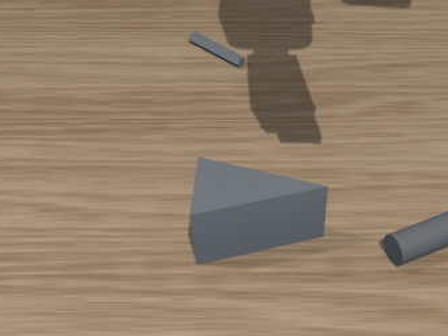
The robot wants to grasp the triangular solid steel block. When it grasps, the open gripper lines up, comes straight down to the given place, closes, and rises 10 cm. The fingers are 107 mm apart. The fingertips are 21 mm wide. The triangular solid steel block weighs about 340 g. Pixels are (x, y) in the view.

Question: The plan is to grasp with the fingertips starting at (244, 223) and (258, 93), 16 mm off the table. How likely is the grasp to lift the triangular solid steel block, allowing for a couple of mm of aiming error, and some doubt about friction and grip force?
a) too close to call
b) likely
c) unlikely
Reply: c
